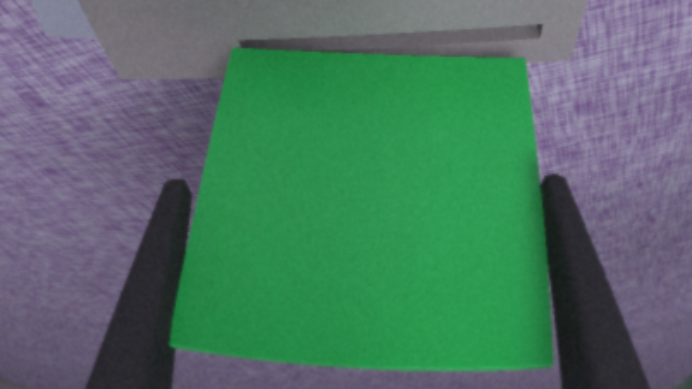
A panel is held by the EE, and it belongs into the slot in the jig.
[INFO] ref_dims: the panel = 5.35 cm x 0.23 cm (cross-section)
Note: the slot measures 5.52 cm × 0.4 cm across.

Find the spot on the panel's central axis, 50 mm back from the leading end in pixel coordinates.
(361, 334)
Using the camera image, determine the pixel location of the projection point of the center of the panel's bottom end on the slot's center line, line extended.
(391, 49)
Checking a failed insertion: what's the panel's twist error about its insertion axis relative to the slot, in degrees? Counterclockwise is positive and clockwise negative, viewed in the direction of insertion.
-3°
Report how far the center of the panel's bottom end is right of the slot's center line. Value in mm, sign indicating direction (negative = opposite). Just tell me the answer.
-2
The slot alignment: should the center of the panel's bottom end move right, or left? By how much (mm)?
Right, 2 mm
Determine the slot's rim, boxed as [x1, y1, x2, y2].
[238, 24, 543, 53]
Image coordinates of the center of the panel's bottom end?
(378, 57)
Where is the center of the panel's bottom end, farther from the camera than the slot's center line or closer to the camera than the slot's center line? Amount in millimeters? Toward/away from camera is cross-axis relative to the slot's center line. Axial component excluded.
Farther, 2 mm
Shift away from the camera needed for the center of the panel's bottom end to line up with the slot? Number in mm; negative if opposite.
-2
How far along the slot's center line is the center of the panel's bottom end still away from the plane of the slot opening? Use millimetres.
2 mm
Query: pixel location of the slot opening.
(391, 40)
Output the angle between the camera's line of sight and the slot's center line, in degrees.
51 deg
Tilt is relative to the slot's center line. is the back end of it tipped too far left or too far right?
left
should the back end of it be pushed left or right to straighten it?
right
